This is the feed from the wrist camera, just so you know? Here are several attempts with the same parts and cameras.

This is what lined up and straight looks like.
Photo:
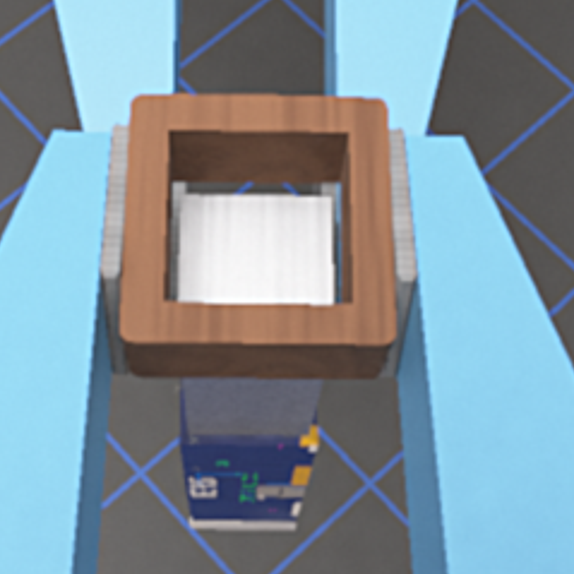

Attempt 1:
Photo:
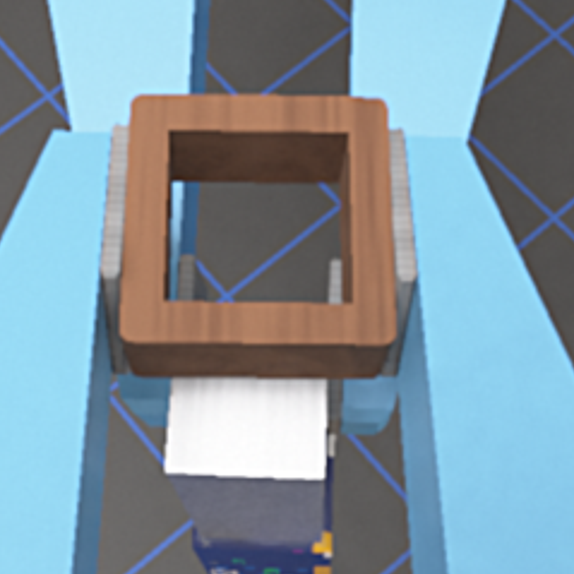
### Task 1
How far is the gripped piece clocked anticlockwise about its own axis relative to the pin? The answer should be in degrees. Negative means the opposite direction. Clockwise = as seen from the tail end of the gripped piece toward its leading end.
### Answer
2.6

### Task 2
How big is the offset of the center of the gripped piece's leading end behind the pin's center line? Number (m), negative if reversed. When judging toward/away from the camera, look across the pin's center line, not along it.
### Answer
0.0129

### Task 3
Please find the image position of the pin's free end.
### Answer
(248, 397)

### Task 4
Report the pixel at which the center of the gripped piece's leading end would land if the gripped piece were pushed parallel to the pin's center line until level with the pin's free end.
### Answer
(258, 276)

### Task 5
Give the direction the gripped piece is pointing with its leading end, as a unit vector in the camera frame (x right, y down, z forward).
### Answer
[-0.02, 0.37, 0.93]

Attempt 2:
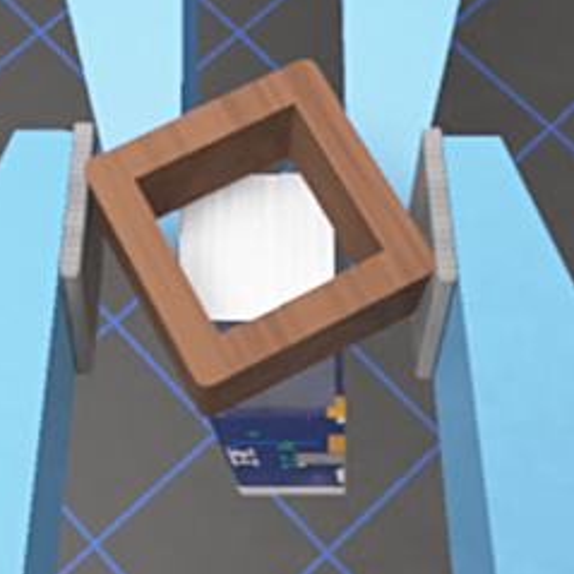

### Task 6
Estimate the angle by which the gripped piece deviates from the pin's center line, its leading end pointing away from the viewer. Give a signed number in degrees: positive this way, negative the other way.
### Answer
-1.3

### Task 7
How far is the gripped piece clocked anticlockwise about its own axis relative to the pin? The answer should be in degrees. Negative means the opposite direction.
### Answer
28.6

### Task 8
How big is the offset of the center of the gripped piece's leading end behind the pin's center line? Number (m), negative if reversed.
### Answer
-0.0021

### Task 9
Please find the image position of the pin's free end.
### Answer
(256, 245)

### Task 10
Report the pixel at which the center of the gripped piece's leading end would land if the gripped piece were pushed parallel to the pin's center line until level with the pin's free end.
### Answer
(256, 264)

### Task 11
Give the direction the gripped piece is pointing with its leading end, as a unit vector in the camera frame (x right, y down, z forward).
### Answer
[-0.02, 0.37, 0.93]

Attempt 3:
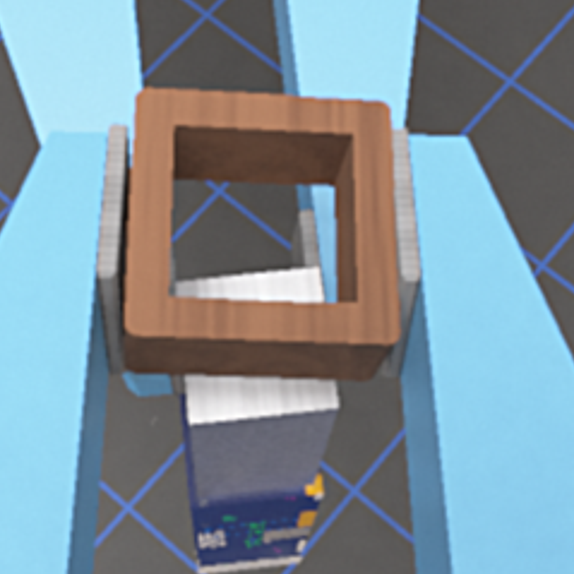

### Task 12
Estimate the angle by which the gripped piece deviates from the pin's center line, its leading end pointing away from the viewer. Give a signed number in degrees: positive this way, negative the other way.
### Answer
-1.2

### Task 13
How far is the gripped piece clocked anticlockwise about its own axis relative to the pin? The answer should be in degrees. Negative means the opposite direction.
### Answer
-6.9

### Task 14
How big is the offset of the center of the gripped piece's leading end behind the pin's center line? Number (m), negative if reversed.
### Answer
0.0058

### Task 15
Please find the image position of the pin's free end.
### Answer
(255, 343)

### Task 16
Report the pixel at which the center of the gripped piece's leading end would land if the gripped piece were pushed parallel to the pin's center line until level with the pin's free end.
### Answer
(249, 292)

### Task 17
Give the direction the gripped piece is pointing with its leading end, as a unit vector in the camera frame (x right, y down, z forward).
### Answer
[-0.10, 0.38, 0.92]

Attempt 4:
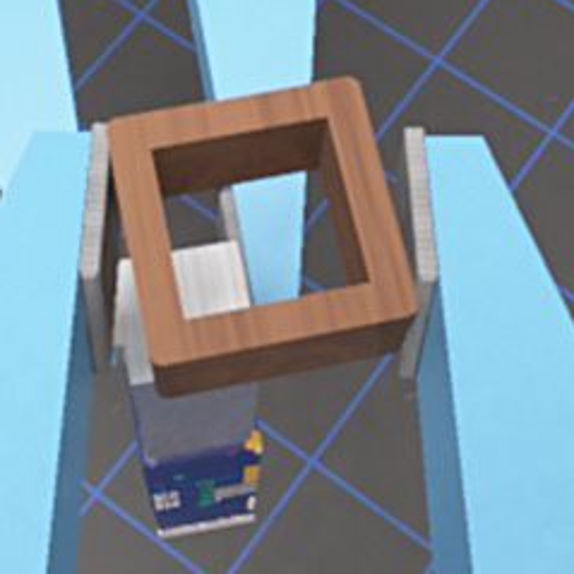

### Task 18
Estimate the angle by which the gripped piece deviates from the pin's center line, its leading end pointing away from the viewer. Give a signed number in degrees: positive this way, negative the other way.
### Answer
-0.3

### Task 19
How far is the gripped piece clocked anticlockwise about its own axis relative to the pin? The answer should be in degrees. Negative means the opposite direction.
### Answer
1.3

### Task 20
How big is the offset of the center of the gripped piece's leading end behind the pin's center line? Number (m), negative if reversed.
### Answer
-0.0031

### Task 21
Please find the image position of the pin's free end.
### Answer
(184, 311)

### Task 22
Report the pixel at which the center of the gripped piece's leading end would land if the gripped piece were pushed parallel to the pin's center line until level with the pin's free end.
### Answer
(250, 335)

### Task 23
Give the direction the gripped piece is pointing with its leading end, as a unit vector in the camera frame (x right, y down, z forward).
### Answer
[-0.02, 0.37, 0.93]

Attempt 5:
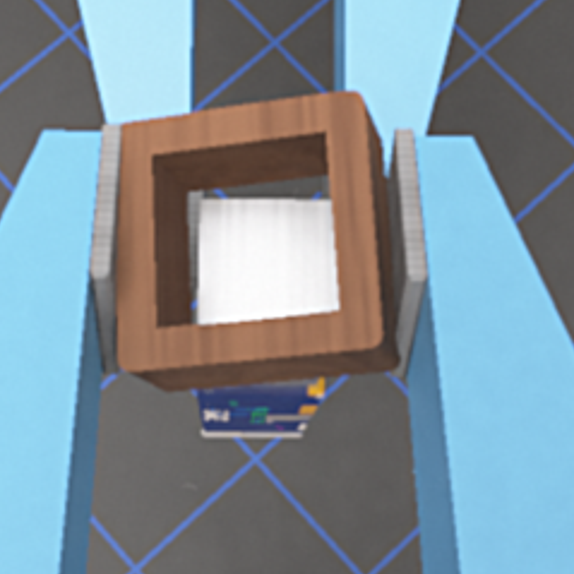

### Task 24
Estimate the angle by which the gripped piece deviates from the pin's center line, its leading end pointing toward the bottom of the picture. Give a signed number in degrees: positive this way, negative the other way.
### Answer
2.5

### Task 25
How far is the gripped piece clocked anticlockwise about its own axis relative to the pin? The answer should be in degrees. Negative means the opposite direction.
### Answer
3.6

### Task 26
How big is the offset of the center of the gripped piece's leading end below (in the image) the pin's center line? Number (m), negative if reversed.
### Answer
0.0022

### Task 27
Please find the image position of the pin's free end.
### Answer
(269, 267)

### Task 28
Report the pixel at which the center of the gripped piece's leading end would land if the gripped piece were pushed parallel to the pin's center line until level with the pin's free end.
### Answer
(268, 286)

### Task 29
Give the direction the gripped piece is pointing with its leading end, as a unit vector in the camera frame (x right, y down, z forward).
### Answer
[0.24, 0.27, 0.93]

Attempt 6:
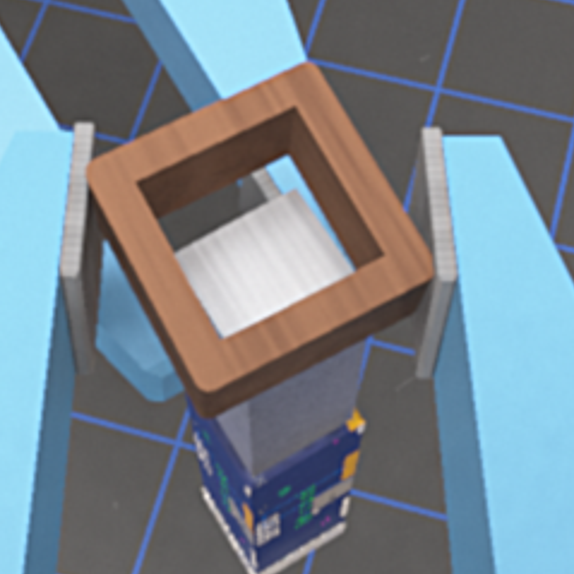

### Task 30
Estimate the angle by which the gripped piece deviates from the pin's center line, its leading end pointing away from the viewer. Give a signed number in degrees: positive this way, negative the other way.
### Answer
4.9

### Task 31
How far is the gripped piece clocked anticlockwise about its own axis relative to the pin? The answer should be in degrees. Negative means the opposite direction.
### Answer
-2.6

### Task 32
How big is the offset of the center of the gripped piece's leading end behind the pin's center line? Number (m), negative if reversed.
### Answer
-0.0010

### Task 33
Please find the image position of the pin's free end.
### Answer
(271, 277)

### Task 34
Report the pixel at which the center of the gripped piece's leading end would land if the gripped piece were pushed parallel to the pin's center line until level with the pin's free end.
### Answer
(255, 286)

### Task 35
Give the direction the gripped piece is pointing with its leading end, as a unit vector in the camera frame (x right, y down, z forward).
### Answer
[-0.03, 0.34, 0.94]

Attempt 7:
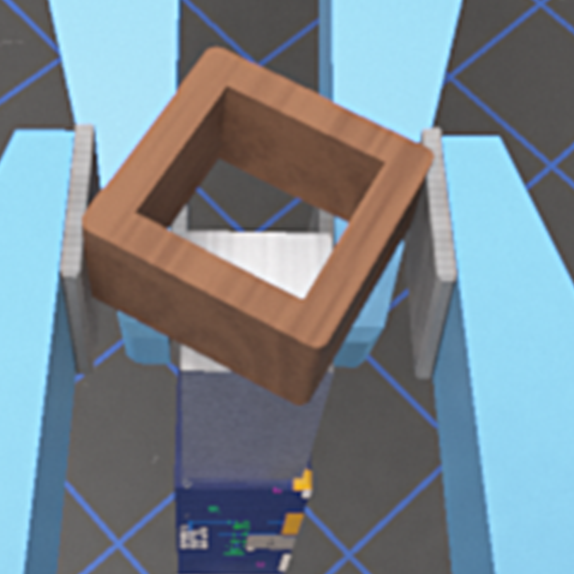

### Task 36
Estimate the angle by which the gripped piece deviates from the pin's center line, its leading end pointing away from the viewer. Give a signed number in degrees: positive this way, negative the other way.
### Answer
-7.0

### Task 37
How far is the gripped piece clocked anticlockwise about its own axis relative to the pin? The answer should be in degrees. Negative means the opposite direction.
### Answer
-28.7

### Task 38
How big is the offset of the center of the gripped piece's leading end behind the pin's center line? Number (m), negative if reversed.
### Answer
0.0017

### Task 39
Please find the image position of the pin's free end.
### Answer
(257, 300)

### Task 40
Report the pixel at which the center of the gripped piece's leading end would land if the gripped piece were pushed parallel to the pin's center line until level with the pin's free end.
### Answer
(248, 284)

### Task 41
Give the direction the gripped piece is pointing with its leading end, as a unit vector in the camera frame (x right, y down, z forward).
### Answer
[-0.09, 0.53, 0.84]
